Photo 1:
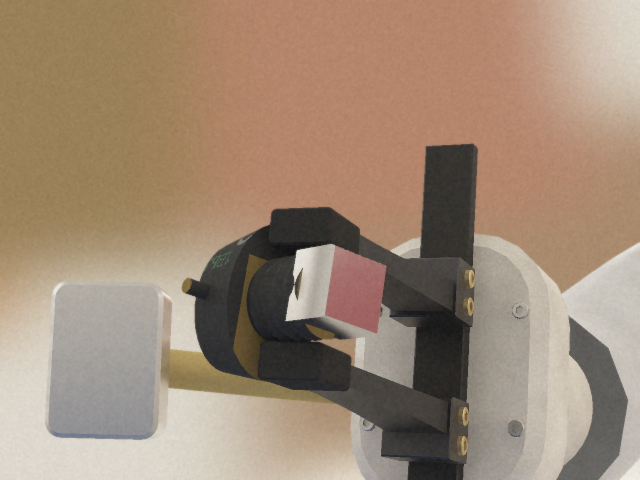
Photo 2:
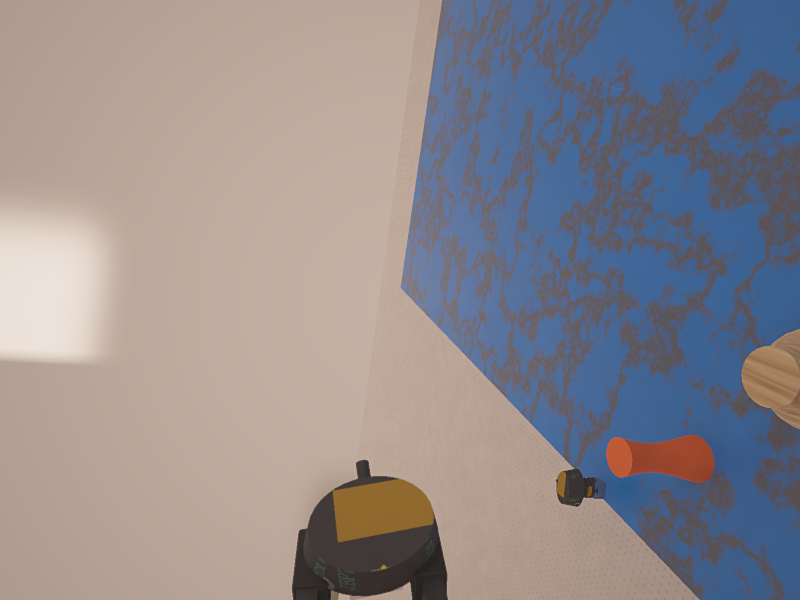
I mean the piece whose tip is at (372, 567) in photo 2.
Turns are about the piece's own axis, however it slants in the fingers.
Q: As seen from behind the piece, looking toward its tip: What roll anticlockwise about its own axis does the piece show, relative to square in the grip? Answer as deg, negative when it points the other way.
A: 6
